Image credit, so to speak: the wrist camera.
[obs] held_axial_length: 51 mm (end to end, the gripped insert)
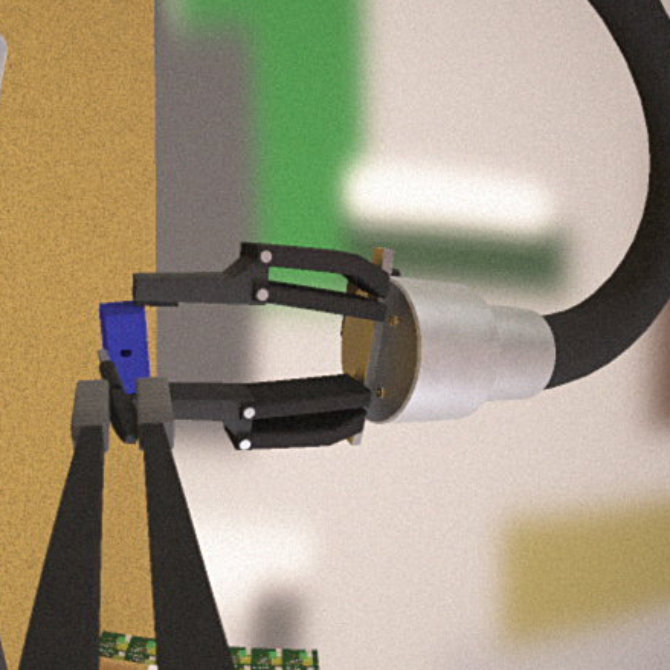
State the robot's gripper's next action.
Swing the gripped insert's rear end 9° to the left and 12° toward the viewer, pivoting on its tip. Roll it 20° anticlockwise, as seen from its rear end. Shift the gripped insert 8.9 mm to the right and 4.0 mm away from the viewer. Then guide it straight in.

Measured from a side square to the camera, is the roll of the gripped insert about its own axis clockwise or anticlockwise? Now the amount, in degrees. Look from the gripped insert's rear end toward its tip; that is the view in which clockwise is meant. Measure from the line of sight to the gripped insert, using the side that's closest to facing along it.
Can't tell exactly from this view: somewhere between 37° clockwise and 0°. I'd look again from closer, or from another side.

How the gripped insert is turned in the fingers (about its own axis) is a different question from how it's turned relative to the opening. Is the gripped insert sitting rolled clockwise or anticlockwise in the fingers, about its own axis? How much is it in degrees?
Unclear from this view: somewhere between 34° clockwise and 3° anticlockwise. A closer look or another angle would help.
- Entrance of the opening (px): [125, 353]
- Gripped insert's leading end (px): [102, 352]
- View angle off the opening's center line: 17°
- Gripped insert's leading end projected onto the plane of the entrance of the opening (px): [102, 344]
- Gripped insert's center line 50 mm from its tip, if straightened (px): [100, 406]
